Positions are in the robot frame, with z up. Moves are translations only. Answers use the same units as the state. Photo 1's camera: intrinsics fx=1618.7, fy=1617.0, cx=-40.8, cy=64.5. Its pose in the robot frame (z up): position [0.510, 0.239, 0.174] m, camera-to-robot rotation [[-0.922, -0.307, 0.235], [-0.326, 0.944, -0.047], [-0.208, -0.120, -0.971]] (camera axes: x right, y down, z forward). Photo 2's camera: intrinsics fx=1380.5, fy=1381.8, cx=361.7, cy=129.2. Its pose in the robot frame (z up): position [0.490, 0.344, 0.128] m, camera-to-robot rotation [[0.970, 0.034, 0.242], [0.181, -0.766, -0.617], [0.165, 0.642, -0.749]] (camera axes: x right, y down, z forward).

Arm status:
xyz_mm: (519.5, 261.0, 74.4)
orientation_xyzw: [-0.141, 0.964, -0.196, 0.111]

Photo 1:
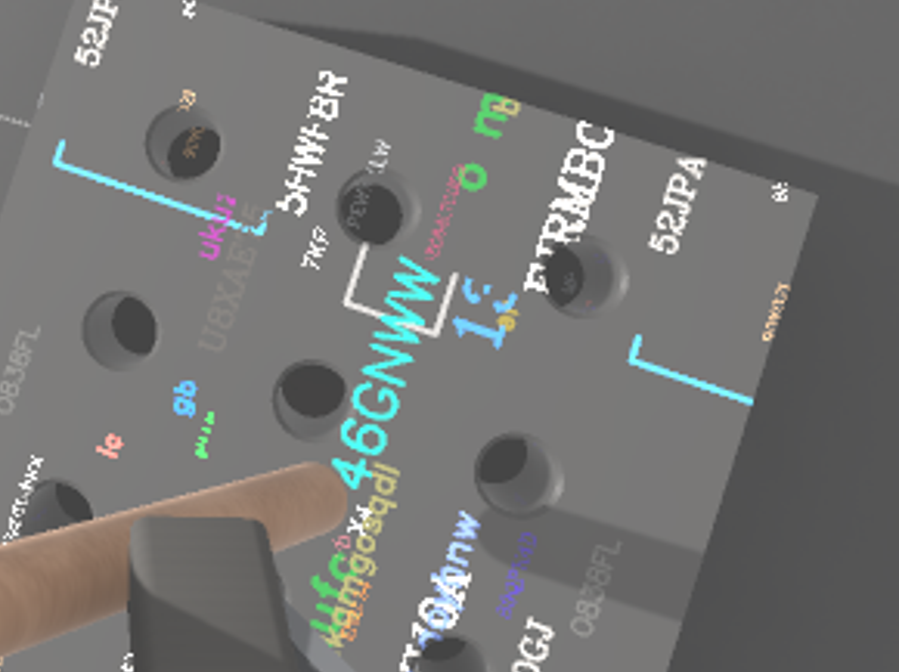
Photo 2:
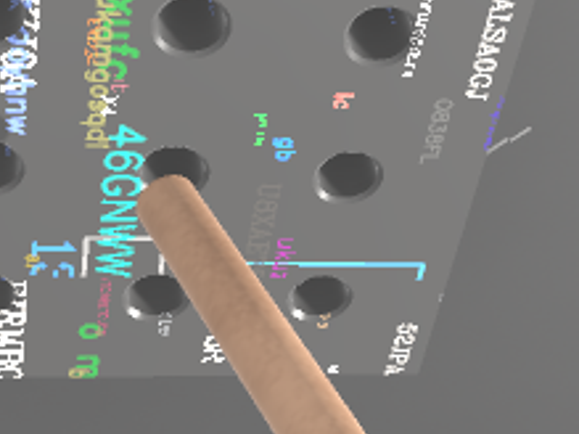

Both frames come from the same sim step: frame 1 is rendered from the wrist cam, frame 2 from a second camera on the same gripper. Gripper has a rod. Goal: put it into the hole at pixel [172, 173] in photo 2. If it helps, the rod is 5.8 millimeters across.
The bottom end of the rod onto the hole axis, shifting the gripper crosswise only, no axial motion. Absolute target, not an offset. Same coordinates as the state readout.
(521.6, 254.3, 74.4)
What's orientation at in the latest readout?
[-0.141, 0.964, -0.196, 0.111]
